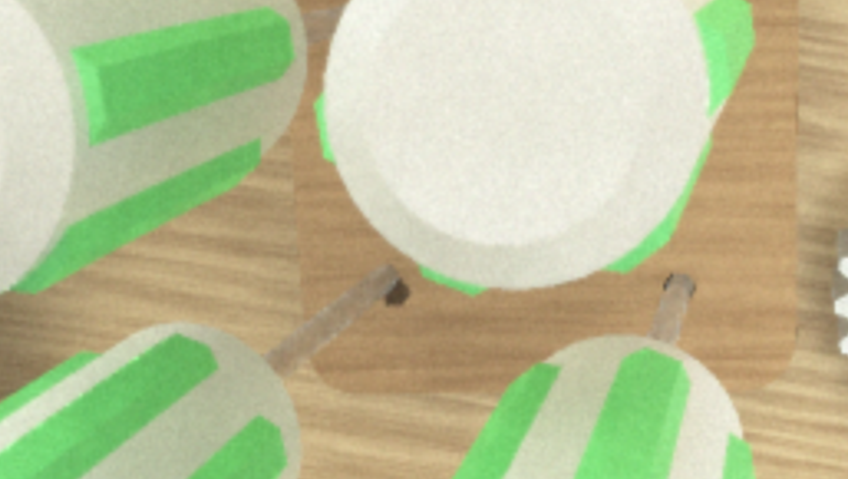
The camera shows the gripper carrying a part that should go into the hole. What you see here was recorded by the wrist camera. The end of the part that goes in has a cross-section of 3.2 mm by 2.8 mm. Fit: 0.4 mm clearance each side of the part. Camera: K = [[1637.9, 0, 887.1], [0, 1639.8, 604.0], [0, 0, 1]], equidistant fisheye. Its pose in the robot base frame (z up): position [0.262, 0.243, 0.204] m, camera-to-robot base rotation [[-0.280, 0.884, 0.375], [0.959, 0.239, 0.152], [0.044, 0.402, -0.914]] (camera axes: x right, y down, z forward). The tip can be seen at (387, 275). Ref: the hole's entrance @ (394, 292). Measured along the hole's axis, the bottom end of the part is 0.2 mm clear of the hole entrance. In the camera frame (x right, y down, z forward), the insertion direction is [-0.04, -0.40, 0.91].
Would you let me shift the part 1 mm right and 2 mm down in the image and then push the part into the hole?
Yes. It's already straight, so go ahead.

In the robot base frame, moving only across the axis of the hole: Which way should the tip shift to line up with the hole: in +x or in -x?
+x

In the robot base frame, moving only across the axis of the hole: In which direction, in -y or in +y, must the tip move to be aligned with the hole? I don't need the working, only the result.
+y

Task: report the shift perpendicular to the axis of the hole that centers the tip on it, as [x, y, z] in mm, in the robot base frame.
[1.9, 1.3, 0.0]

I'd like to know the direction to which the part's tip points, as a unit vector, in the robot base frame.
[0.01, 0.02, -1.00]

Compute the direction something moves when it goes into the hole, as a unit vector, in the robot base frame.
[0.00, 0.00, -1.00]

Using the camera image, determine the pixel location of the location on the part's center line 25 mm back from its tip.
(328, 323)

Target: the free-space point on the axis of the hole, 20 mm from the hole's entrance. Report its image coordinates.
(352, 333)

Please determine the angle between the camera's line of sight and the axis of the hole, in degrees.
19.1

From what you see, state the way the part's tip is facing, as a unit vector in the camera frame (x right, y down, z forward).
[-0.03, -0.39, 0.92]

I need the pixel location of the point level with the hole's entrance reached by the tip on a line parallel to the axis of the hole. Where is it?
(387, 275)

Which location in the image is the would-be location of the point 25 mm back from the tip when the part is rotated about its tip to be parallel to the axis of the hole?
(331, 325)
